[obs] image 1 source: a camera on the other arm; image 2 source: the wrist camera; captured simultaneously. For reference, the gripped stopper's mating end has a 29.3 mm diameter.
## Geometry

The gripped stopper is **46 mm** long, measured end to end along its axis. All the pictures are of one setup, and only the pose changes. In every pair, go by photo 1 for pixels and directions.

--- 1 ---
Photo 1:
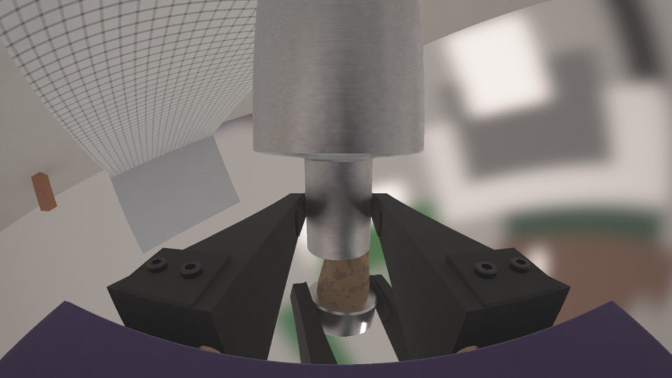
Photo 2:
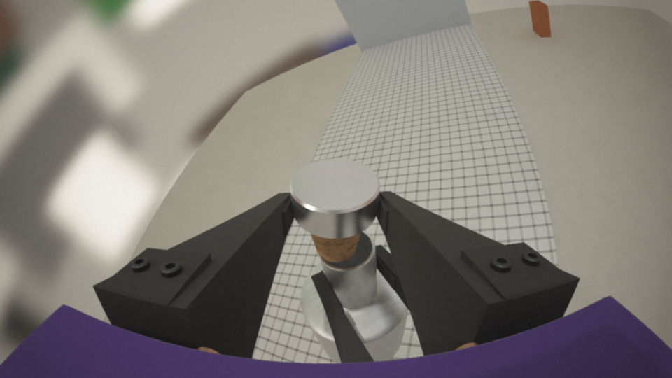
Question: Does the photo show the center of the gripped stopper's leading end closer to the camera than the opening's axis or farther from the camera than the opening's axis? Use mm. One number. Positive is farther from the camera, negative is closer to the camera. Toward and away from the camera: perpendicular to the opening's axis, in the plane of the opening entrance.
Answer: 2
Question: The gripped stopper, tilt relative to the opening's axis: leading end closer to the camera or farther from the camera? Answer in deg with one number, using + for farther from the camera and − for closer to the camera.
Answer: 4.5
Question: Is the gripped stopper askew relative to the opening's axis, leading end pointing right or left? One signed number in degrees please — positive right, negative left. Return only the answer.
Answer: 6.3

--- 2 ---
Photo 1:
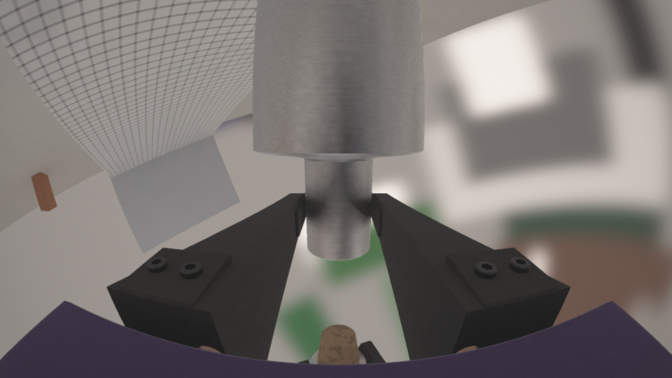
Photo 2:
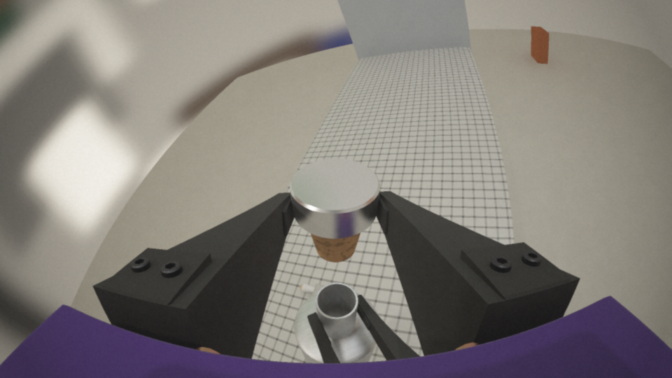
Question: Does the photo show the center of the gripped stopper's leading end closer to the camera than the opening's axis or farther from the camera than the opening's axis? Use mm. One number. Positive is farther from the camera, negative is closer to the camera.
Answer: 0
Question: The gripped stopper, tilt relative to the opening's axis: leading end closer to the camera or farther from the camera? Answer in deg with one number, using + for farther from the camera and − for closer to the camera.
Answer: 0.0
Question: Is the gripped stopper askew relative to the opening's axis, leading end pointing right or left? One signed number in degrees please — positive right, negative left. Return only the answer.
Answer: 0.0

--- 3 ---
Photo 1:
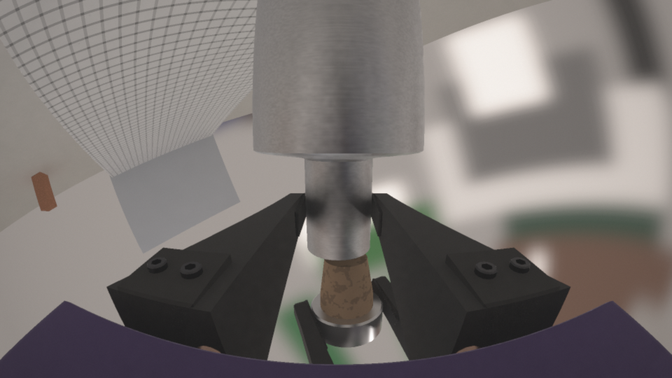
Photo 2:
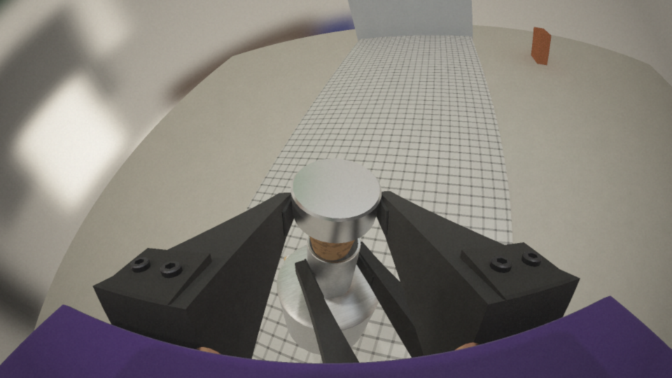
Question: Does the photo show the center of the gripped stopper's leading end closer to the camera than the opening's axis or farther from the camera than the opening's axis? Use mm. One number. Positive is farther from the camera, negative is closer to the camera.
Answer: -4
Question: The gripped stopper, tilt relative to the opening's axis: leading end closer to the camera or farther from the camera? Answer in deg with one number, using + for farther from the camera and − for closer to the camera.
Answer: 2.3
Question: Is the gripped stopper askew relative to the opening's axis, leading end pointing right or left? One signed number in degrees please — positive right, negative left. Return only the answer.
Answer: -1.6

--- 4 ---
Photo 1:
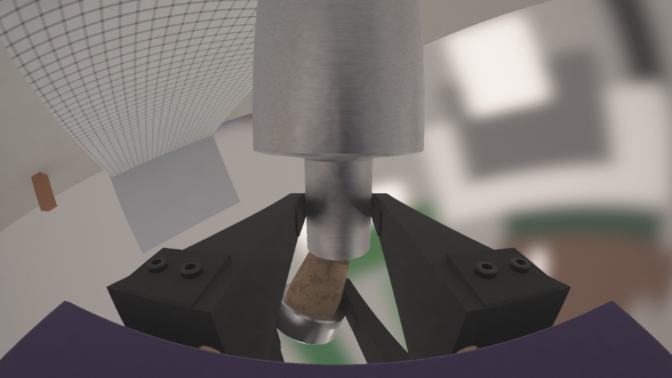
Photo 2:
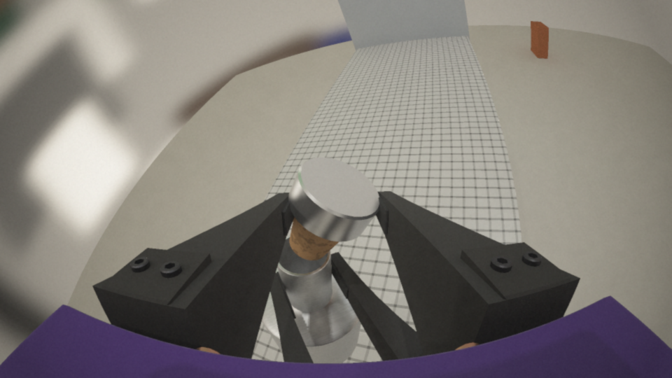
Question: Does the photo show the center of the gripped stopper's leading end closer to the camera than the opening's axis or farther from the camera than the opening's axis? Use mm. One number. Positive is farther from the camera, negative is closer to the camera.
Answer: 0
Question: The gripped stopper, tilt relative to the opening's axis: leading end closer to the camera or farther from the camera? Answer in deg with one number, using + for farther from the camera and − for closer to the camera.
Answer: 10.7
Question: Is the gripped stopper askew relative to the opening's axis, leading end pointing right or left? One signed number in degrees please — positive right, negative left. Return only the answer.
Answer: 21.5

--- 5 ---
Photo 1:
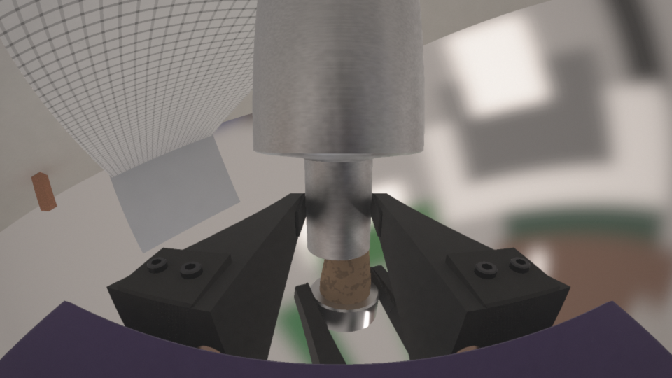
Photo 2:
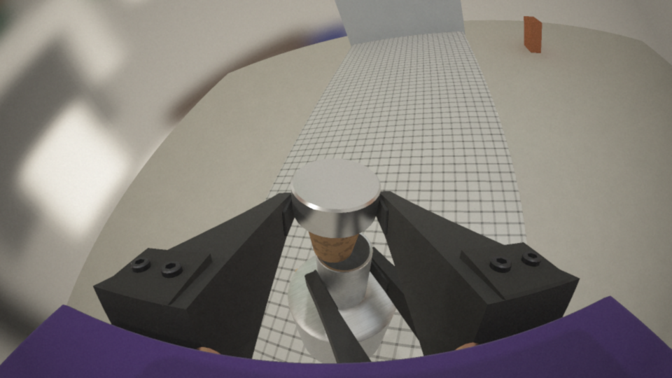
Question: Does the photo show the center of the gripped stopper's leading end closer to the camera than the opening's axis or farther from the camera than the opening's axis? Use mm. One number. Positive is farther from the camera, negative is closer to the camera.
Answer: 4
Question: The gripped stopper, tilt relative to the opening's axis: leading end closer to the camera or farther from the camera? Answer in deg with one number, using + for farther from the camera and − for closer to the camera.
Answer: 0.0
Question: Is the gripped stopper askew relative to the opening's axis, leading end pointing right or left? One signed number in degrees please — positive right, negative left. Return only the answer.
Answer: 3.0
